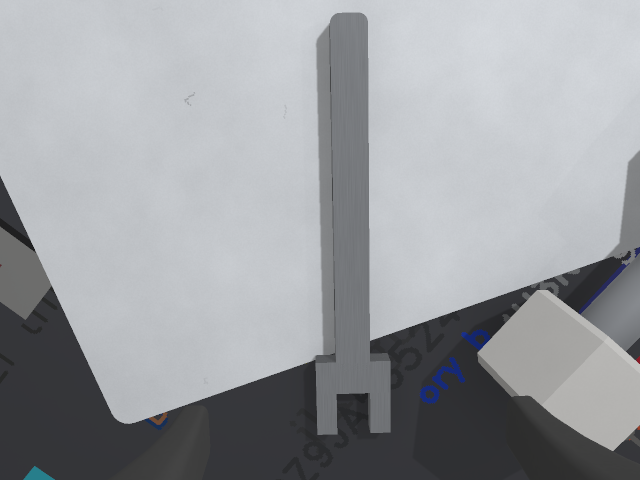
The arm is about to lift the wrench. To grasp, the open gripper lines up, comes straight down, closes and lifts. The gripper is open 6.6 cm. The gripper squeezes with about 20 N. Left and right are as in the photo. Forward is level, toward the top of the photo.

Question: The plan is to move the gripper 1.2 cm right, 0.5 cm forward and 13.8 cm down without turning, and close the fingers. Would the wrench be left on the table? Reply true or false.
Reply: true
